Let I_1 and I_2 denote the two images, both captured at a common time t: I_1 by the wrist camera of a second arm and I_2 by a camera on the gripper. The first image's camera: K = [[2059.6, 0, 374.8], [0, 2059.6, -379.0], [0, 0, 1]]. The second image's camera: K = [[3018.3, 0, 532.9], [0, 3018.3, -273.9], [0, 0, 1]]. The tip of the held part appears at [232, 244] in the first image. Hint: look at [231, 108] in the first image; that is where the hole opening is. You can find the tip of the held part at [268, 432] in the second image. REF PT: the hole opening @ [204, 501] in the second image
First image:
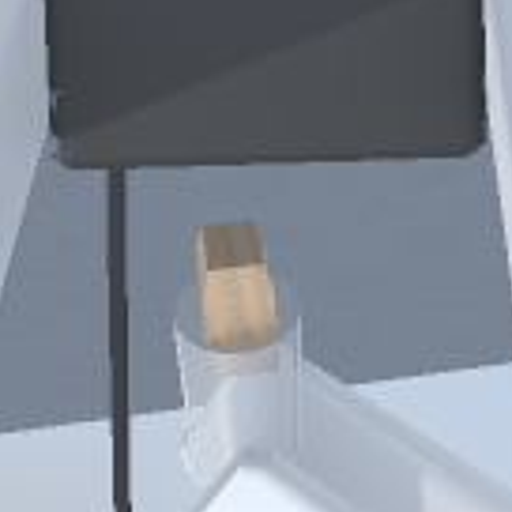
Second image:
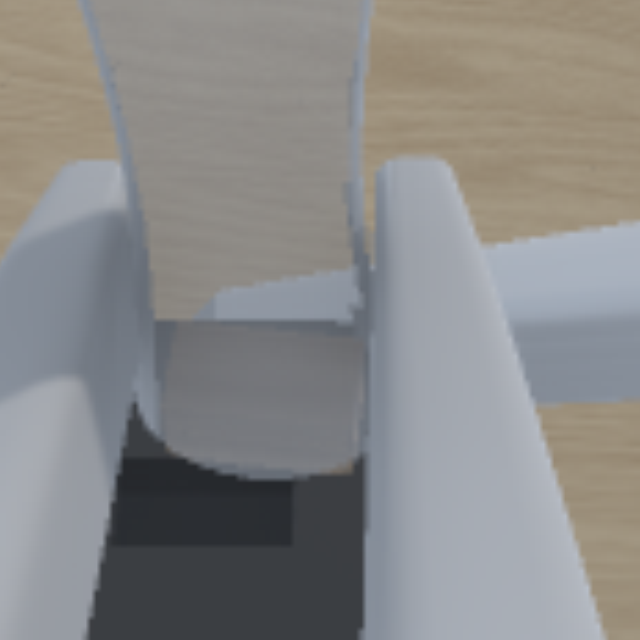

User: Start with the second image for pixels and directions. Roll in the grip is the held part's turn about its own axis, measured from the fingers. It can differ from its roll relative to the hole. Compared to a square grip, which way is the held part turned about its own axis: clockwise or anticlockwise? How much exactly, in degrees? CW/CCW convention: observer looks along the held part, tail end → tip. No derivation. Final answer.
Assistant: Clockwise, 7°
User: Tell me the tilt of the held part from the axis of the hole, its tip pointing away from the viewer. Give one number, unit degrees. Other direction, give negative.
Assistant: 2
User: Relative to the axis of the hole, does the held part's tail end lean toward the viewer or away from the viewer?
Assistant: Toward
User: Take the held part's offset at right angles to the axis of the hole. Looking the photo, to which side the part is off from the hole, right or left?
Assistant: Right
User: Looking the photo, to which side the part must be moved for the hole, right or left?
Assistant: Left
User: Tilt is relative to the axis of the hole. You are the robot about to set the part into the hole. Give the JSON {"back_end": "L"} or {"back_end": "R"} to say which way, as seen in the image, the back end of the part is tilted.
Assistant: {"back_end": "L"}
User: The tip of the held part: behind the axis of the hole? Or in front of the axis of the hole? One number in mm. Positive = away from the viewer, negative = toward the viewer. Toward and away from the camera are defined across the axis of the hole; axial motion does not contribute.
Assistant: 0.0
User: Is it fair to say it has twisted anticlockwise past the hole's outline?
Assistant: No
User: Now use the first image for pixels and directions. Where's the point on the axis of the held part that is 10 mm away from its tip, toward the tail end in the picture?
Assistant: [240, 358]
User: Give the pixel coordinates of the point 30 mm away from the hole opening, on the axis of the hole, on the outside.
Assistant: [244, 451]
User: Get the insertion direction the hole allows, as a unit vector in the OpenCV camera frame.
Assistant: [-0.03, -1.00, -0.07]
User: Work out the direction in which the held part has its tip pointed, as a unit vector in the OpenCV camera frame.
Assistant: [-0.06, -0.99, -0.12]
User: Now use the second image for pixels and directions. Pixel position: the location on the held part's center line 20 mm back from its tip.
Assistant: [254, 290]
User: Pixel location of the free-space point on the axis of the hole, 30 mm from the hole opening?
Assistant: [202, 284]
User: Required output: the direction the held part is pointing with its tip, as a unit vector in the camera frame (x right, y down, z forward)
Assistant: [-0.03, 0.59, 0.81]
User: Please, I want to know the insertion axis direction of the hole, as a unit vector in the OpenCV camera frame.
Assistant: [-0.08, 0.61, 0.79]
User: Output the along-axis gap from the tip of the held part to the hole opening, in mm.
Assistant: 10.3 mm
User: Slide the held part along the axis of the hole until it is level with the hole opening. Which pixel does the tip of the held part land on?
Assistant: [266, 499]
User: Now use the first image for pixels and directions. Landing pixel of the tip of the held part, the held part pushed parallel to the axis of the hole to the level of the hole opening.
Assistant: [227, 123]
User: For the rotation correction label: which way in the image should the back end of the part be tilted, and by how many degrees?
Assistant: Left, 2°
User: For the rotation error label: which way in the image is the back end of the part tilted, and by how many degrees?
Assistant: Right, 2°
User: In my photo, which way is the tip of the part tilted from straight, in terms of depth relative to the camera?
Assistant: Toward the camera
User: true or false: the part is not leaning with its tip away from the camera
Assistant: true
